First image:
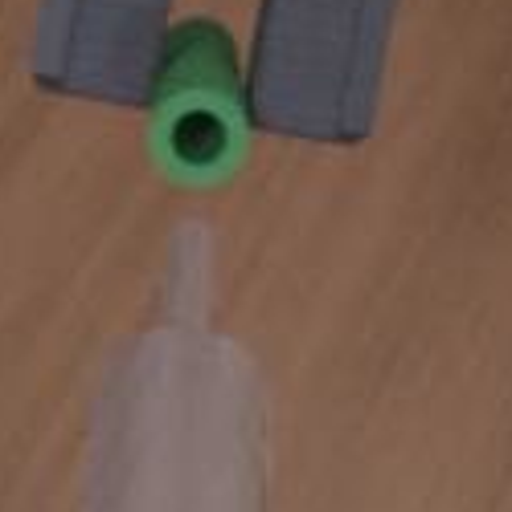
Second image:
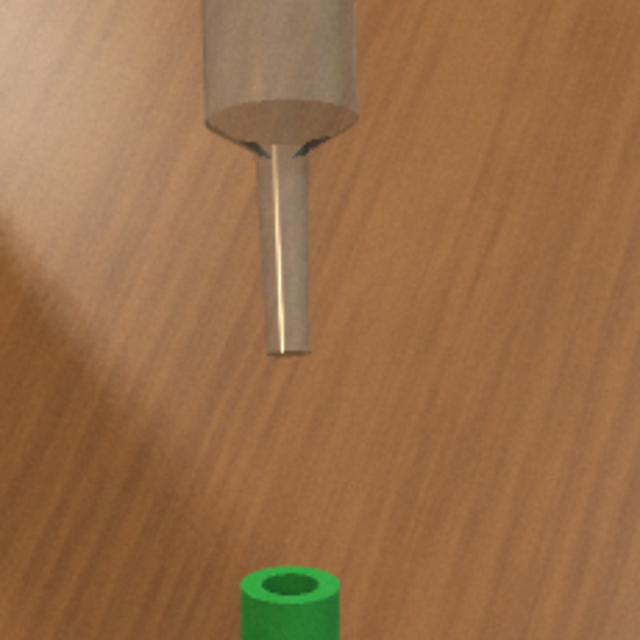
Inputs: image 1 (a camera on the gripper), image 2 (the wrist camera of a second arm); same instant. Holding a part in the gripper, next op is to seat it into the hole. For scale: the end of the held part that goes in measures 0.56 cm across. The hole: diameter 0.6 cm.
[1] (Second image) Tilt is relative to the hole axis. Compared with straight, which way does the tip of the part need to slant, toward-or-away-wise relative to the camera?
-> Away from the camera

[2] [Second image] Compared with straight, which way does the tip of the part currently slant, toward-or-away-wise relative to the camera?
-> Toward the camera

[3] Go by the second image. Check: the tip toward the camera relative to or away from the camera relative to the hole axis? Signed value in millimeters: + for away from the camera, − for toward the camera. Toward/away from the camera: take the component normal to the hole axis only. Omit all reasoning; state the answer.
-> +5

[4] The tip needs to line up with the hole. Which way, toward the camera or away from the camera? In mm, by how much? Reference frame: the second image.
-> toward, 5 mm
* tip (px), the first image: [192, 237]
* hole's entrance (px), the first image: [199, 137]
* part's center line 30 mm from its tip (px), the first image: [180, 442]
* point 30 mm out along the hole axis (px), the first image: [200, 207]
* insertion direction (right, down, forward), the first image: [0.02, -0.35, 0.94]
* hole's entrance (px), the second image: [290, 584]
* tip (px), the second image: [288, 354]
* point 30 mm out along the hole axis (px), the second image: [290, 298]
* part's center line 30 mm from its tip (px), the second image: [279, 59]
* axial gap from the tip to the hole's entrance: 23 mm
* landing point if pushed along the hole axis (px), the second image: [288, 567]
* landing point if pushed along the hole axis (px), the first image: [192, 181]
